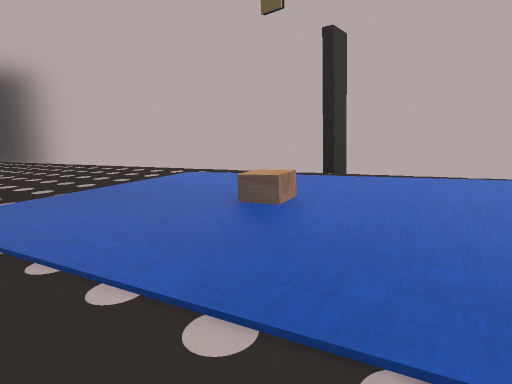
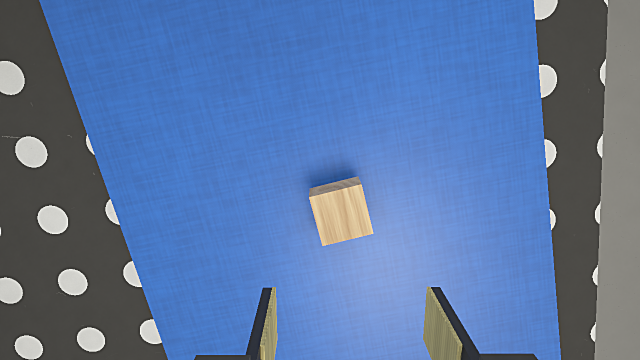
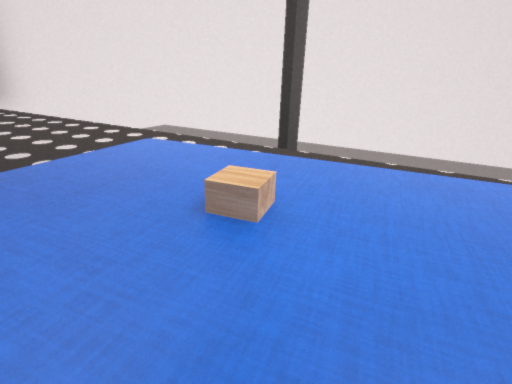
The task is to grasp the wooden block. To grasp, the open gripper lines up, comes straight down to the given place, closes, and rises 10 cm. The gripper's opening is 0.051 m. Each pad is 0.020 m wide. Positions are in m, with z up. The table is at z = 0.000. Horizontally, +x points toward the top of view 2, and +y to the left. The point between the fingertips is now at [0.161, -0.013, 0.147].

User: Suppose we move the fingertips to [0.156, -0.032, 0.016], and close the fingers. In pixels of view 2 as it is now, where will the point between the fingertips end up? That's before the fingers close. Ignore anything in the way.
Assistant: [363, 208]

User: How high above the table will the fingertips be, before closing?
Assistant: 0.016 m

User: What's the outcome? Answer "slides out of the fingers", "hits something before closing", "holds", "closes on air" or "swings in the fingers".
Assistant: hits something before closing
